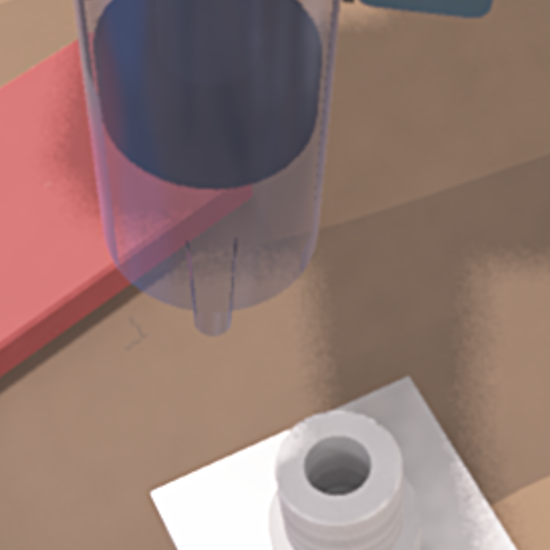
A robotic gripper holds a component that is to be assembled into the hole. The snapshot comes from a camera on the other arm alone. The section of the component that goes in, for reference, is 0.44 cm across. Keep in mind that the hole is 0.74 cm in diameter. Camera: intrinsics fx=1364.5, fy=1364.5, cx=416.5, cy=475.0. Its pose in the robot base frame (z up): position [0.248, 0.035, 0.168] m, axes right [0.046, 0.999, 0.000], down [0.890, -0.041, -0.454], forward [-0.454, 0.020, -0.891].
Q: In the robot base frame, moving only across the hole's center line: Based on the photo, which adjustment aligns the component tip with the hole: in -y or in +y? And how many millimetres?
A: 11 mm +y

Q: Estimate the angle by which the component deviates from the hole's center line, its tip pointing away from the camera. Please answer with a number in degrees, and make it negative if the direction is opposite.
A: 2

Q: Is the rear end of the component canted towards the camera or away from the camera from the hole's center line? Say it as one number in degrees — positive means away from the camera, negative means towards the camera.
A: -2

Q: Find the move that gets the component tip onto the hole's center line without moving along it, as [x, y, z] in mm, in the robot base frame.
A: [5.3, 10.9, 0.0]

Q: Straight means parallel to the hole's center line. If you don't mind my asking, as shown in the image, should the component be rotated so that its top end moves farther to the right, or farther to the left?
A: Its top end should move 7° farther to the left.

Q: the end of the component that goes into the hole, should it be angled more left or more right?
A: right

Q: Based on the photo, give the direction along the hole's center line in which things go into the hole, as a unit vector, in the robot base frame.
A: [0.00, 0.00, -1.00]

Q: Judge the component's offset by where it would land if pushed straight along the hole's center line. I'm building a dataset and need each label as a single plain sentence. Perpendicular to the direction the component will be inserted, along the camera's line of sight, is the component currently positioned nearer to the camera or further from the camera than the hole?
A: It is positioned further from the camera.

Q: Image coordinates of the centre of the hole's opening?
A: (337, 465)

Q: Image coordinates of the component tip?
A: (212, 320)

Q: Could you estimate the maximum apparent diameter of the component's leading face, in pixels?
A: 37

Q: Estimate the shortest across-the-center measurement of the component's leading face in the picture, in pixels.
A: 31

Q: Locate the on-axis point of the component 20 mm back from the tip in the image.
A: (211, 190)

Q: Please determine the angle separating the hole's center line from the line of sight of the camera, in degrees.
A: 28

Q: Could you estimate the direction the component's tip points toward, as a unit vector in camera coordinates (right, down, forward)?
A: [-0.12, 0.45, 0.89]

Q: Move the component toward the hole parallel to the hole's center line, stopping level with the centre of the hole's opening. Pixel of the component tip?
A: (238, 427)
